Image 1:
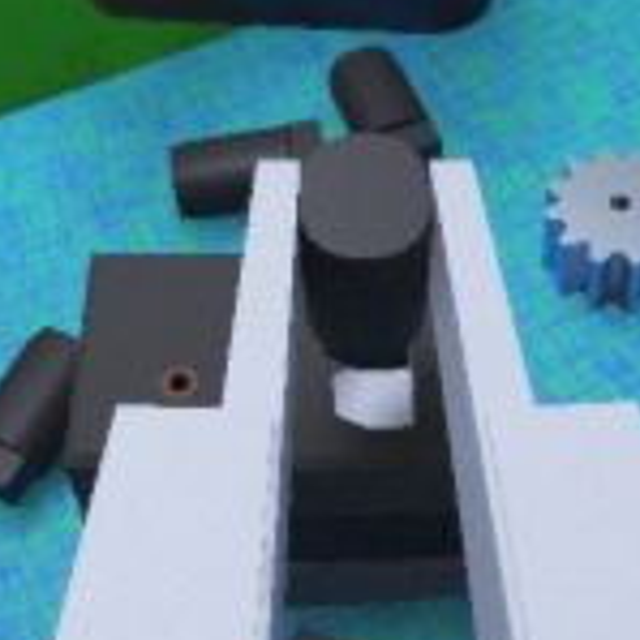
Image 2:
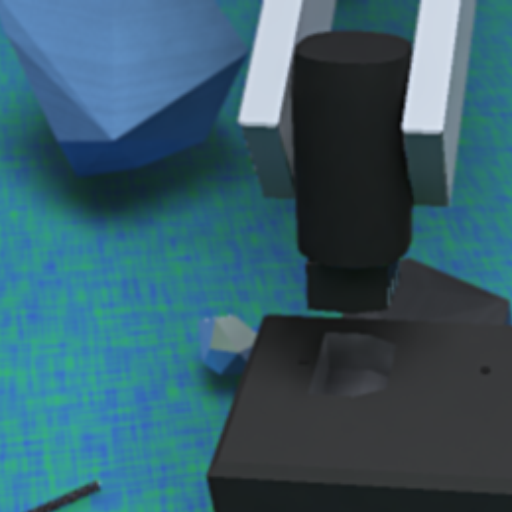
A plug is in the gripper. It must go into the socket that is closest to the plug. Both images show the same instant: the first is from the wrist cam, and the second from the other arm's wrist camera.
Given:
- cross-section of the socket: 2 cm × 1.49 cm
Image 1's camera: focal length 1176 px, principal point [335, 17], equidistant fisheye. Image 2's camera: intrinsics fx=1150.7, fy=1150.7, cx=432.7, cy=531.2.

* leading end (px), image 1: [366, 320]
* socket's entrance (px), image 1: [373, 380]
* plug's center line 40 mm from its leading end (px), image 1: [364, 205]
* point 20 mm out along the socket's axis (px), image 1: [376, 320]
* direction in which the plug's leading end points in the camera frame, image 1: [0.03, 0.64, 0.77]
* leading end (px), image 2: [355, 291]
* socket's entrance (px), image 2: [354, 364]
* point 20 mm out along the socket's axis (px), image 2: [347, 277]
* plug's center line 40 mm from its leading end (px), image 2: [353, 66]
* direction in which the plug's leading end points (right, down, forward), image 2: [-0.03, 0.81, 0.59]
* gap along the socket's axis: 18.0 mm
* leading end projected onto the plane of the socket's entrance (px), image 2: [361, 369]
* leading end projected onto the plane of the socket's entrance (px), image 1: [364, 374]
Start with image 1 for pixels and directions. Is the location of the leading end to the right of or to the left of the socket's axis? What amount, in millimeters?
left, 1.9 mm
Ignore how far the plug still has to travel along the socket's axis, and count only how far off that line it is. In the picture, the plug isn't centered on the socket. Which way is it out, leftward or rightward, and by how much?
Leftward, 1.9 mm
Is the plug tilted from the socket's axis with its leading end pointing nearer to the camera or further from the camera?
further
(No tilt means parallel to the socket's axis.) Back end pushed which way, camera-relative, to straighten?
Away from the camera.
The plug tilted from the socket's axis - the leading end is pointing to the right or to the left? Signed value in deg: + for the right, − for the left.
1
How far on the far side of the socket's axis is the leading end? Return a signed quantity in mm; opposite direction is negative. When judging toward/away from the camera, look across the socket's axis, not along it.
1.3
